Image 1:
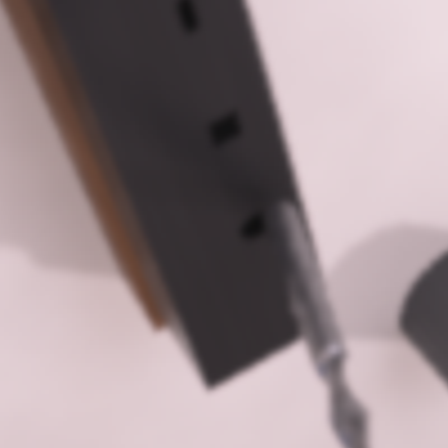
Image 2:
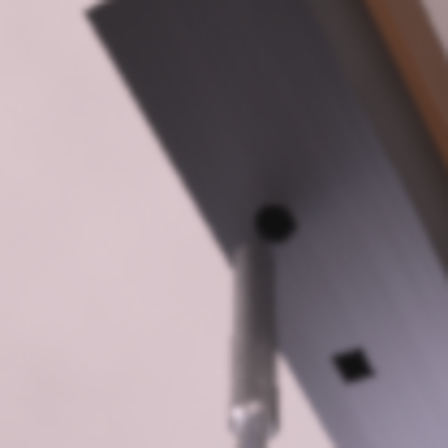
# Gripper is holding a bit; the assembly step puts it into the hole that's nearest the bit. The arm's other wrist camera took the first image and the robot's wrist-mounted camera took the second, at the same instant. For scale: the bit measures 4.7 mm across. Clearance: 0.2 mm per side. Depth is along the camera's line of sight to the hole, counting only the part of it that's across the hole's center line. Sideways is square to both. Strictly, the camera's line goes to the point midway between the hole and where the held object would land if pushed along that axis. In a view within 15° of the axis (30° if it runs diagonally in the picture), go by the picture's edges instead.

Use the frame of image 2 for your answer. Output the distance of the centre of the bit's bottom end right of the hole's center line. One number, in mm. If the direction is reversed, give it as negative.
0.0
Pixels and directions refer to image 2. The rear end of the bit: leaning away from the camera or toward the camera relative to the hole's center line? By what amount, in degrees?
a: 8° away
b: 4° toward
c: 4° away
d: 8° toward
d
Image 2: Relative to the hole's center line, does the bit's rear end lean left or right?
Right
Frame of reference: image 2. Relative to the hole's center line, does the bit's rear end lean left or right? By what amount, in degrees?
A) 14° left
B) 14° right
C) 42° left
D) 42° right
B
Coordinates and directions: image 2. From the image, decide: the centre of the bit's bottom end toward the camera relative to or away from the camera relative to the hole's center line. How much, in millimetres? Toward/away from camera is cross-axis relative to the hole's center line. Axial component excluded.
Away, 4.1 mm
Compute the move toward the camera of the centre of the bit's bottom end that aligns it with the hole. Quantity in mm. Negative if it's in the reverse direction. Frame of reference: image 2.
4.1
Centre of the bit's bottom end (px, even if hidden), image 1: (279, 213)
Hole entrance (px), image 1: (255, 226)
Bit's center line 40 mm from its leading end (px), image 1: (347, 410)
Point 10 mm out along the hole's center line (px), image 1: (288, 266)
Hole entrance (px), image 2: (275, 223)
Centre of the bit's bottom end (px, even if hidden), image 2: (254, 258)
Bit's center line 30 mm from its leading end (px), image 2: (254, 417)
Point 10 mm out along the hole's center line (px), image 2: (249, 266)
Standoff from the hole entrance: 2.2 mm
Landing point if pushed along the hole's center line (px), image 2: (259, 249)
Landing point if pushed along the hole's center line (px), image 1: (272, 204)
